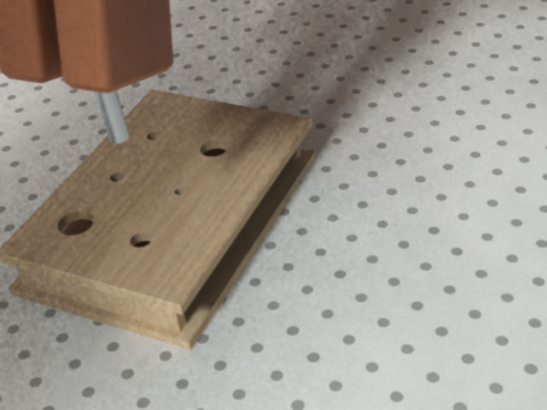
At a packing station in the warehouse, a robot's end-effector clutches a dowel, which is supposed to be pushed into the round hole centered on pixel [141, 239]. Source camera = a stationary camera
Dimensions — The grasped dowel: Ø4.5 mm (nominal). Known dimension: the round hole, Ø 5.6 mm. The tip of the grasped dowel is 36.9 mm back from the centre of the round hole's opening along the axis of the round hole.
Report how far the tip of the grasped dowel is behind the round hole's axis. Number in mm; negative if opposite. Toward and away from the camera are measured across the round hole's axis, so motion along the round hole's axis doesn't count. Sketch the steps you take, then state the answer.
Tip at (119, 137), round hole at (141, 239)
Gap along the axis ≈ 36.9 mm
Pushed straight in, it lands at (150, 259)
Its miss has a component of 21.5 px toward the viewer
Scale that way ≈ 2.68 px/mm
Offset = 21.5 / 2.68 = 8.0 mm
=> -8.0
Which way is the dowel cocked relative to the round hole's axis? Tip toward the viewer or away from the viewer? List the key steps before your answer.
Tip at (119, 137)
10 mm back along its center line: (107, 98)
If it were straight, that would be at (109, 99)
The difference has a component of 2.0 px away from the viewer
At about 2.53 px/mm, that's 2.0 / 2.53 = 0.8 mm
Its rear end leans asin(0.8 / 10) = 5° that way, so its tip points toward the viewer
=> toward
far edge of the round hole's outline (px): (139, 232)
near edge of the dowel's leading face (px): (120, 142)
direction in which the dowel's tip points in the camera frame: [0.15, 0.79, 0.59]
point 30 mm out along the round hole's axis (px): (116, 144)
